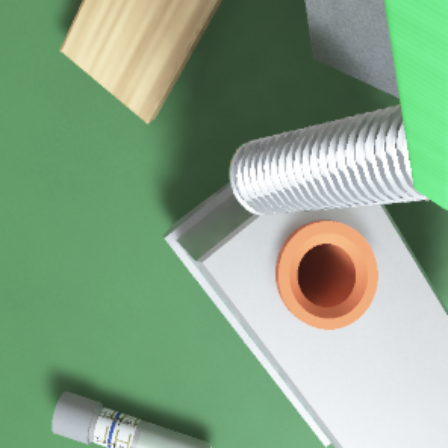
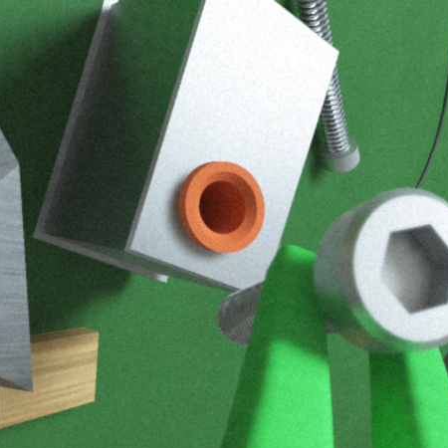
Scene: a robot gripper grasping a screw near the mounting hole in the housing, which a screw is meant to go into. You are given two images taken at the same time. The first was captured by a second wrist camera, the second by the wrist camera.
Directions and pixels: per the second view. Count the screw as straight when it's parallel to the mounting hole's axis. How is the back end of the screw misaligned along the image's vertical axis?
Tilted up
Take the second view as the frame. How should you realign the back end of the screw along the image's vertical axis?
Tilt it down
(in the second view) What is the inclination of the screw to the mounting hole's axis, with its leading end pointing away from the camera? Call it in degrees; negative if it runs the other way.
+18
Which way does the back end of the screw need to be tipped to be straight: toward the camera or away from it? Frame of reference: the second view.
The back end needs to be tipped away from the camera.
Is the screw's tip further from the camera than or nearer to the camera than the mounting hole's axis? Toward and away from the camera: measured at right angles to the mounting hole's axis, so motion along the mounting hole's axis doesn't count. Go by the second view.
Nearer
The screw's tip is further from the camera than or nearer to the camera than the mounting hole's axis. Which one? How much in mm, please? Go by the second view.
1 mm nearer
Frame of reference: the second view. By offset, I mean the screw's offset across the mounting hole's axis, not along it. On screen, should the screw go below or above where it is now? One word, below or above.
above
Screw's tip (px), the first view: (258, 178)
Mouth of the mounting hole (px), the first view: (329, 276)
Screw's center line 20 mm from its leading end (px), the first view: (321, 168)
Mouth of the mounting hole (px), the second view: (227, 208)
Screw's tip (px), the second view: (243, 318)
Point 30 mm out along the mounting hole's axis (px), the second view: (301, 213)
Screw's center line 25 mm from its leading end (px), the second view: (277, 309)
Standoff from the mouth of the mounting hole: 17 mm
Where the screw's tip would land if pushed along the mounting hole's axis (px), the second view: (207, 307)
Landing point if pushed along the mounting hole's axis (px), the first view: (245, 178)
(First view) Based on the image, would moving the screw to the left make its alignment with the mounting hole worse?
Yes
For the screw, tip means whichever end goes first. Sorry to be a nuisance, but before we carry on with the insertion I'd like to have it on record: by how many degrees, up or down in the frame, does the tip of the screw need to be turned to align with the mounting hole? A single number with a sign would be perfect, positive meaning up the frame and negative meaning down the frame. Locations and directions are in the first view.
+4°
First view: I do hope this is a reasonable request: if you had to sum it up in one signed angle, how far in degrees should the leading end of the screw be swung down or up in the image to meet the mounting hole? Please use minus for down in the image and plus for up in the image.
+4°
